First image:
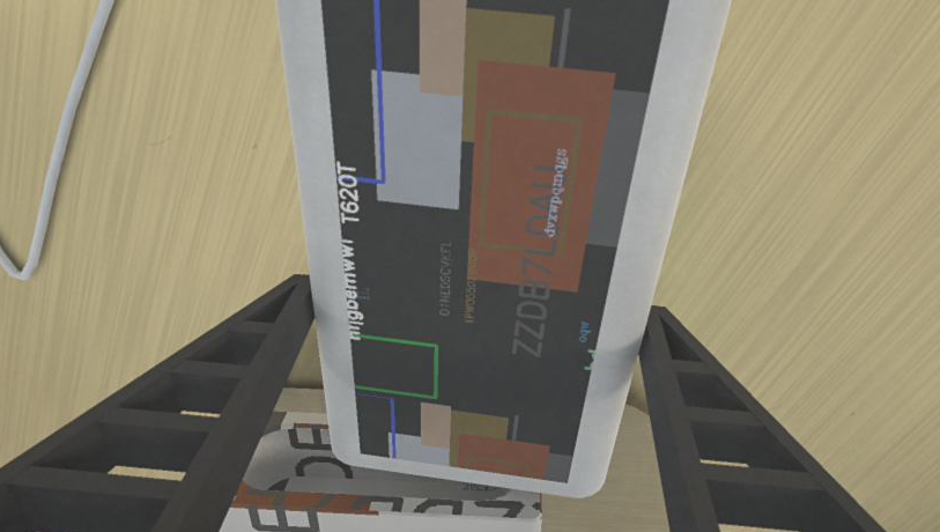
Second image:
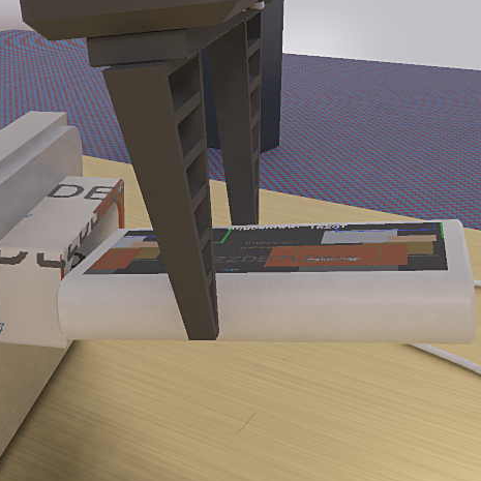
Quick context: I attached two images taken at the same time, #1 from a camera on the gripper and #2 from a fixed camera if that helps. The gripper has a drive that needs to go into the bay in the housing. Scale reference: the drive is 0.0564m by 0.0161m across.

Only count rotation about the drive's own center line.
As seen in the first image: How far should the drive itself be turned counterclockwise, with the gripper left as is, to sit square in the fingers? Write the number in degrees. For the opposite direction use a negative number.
3
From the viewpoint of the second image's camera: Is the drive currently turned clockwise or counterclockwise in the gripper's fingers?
clockwise
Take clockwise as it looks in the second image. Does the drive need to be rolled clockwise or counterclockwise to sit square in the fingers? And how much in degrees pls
3° counterclockwise
